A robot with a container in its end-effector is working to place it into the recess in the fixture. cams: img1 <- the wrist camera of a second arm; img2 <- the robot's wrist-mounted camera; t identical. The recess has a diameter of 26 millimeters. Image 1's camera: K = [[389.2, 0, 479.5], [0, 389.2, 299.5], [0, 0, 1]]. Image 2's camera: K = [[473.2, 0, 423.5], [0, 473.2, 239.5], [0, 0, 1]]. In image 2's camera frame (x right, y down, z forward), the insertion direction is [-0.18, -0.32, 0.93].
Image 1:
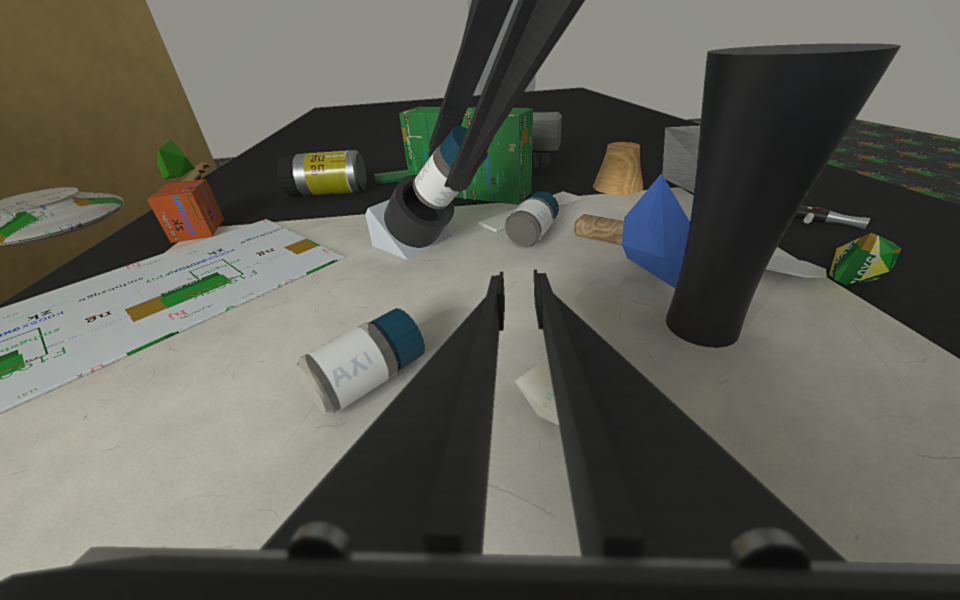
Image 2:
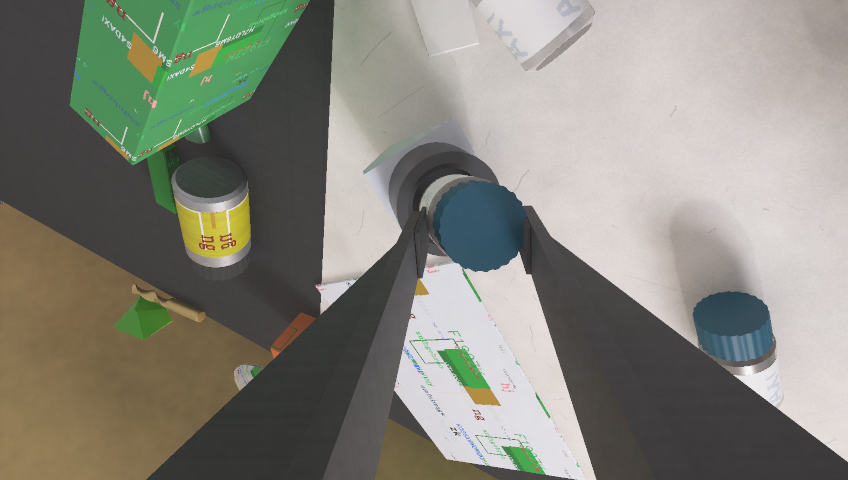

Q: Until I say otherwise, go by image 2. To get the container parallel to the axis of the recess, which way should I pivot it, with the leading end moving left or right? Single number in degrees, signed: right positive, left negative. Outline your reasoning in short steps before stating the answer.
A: Leading end at (453, 209)
30 mm back along its center line: (472, 221)
If it were straight, that would be at (479, 237)
The difference has a component of 6.4 px left
At about 3.48 px/mm, that's 6.4 / 3.48 = 1.8 mm
Its rear end leans asin(1.8 / 30) = 3° that way, so its leading end points right
Answer: -3
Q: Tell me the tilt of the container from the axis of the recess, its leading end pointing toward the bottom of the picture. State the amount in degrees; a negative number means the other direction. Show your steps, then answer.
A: Leading end at (453, 209)
30 mm back along its center line: (472, 221)
If it were straight, that would be at (479, 237)
The difference has a component of 16.2 px toward the top of the picture
At about 3.44 px/mm, that's 16.2 / 3.44 = 4.7 mm
Its rear end leans asin(4.7 / 30) = 9° that way, so its leading end points toward the bottom of the picture
Answer: 9
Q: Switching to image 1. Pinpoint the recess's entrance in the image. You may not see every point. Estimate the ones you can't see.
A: (426, 200)
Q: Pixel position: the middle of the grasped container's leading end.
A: (429, 194)
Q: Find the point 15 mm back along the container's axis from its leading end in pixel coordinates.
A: (442, 178)
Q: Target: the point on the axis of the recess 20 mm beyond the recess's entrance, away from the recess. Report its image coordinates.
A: (438, 179)
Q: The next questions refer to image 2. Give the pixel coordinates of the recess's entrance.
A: (450, 205)
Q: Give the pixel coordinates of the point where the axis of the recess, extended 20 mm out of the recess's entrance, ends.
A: (465, 221)
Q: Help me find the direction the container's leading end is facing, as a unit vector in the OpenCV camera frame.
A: [-0.12, -0.17, 0.98]
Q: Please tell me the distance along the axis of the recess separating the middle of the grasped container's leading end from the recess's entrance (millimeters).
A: 5.4
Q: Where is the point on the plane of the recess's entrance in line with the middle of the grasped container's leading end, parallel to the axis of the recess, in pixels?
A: (449, 205)
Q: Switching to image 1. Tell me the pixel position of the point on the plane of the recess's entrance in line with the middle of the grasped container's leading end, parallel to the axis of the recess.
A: (426, 200)
